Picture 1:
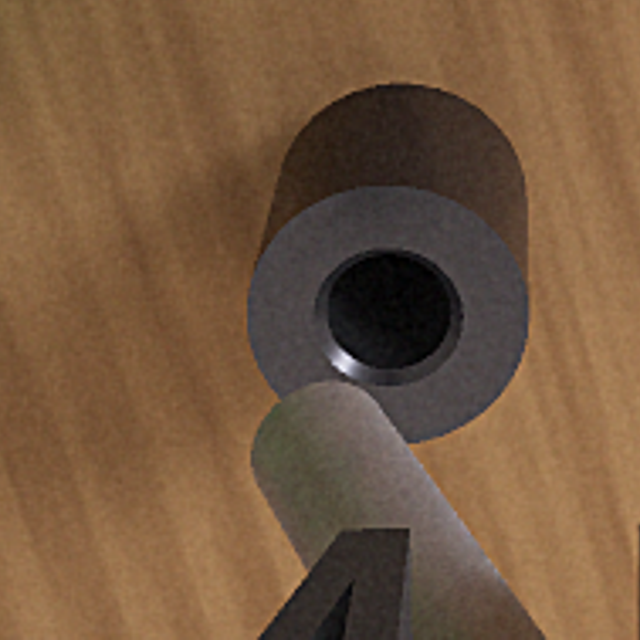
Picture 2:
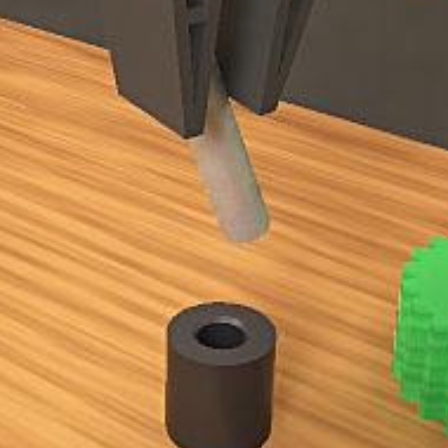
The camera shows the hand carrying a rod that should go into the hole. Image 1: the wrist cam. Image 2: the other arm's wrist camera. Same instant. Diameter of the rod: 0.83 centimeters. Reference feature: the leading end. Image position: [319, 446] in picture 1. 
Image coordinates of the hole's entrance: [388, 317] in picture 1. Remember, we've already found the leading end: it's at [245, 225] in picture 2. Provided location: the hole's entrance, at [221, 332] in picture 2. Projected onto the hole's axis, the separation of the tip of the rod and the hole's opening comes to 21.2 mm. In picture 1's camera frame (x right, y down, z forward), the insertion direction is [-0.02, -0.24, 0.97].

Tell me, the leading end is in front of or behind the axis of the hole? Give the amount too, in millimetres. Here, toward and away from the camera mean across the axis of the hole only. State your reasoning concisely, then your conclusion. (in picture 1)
Picture 1: leading end at [319, 446], hole at [388, 317]
Picture 2: leading end at [245, 225], hole at [221, 332]
Let g be the gap along the axis, d the offset away from picture 1's camera, and s the offset to the right in picture 1
s ≈ -3.2 mm
In picture 1 it looks 7.8 mm out along the axis: 0.44 g + 0.9 d + 0.02 s = 7.8
In picture 2 it looks 17.7 mm out along the axis: 0.83 g + 0.48 d - 0.3 s = 17.7
Solving: g = 21.1 mm, d = -1.6 mm
Answer: In front, 1.6 mm

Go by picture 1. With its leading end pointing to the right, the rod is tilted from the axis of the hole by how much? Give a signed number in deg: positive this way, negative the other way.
-22

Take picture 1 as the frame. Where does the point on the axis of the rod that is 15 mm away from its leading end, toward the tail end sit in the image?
[404, 578]

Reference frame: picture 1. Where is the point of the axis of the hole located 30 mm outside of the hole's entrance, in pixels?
[359, 558]

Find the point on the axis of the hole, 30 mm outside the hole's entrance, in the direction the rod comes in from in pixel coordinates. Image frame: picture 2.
[226, 178]

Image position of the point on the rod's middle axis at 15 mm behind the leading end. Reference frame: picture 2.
[222, 158]

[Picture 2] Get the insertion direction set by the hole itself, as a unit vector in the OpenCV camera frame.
[-0.02, 0.90, 0.44]

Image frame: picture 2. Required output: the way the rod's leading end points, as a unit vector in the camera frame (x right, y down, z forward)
[0.28, 0.74, 0.62]

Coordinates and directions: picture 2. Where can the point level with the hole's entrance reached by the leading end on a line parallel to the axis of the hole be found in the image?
[241, 331]

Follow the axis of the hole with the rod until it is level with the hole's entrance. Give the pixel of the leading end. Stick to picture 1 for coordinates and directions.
[344, 291]
